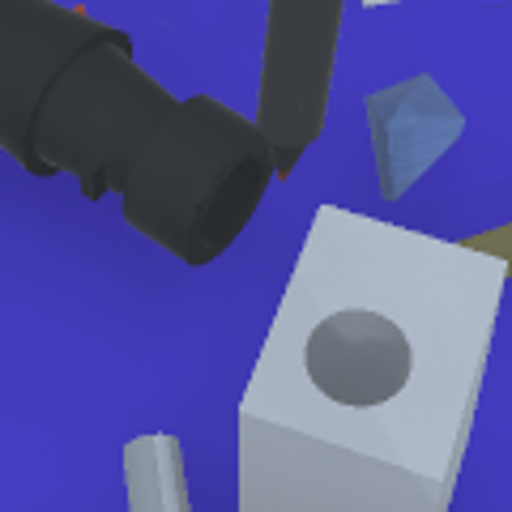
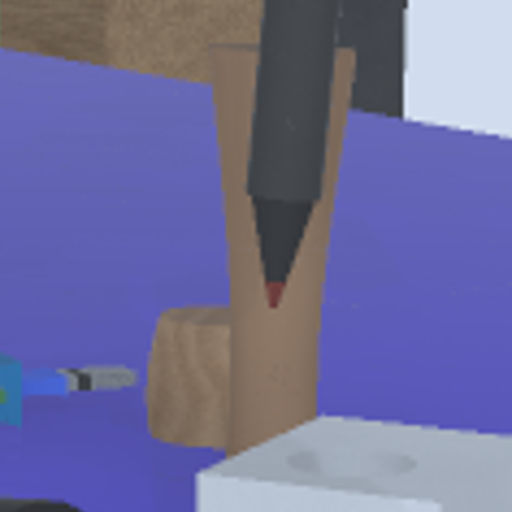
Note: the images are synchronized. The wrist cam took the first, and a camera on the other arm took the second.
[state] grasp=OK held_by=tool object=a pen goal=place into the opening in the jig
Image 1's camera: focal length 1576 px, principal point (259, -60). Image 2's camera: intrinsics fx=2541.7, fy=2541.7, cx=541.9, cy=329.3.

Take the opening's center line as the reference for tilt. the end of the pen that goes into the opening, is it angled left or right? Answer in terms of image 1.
left
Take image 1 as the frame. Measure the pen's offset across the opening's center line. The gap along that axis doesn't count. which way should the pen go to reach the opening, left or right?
right
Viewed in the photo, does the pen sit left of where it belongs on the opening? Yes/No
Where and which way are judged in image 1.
Yes
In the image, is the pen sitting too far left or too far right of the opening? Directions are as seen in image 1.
Left
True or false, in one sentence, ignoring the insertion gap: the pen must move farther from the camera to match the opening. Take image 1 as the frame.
False, it must not move farther from the camera.
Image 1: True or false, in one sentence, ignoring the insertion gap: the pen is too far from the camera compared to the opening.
True, it is too far from the camera.
